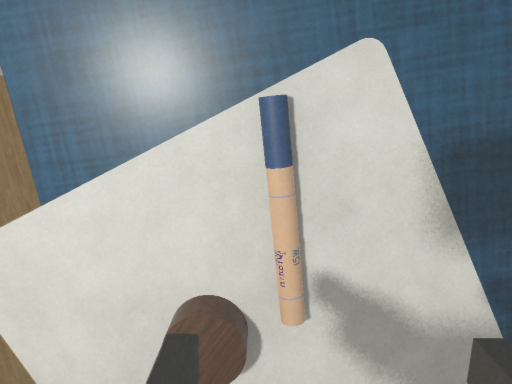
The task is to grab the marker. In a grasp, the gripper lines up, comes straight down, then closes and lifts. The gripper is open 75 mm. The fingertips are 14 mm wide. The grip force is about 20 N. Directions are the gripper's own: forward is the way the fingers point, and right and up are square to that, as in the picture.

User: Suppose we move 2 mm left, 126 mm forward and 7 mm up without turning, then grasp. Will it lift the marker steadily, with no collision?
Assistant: Yes

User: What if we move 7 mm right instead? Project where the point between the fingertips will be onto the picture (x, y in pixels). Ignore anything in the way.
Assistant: (356, 355)
